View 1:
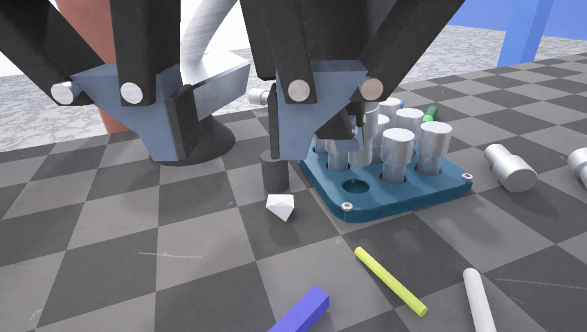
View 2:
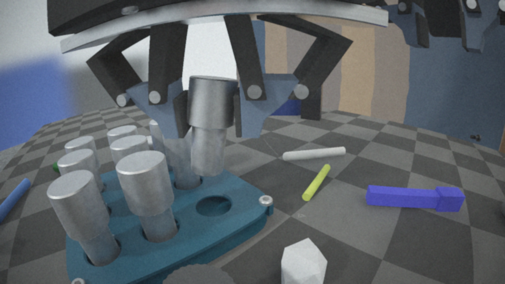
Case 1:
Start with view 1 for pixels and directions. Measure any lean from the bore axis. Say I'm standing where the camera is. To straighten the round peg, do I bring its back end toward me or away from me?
Away
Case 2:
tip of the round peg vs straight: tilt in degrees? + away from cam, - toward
+9°
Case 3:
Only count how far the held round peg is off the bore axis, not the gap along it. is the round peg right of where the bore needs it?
yes
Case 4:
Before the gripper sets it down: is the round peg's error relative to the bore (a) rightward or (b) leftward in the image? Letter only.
a
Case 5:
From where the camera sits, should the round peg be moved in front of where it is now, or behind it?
in front
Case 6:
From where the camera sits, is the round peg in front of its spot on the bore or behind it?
behind
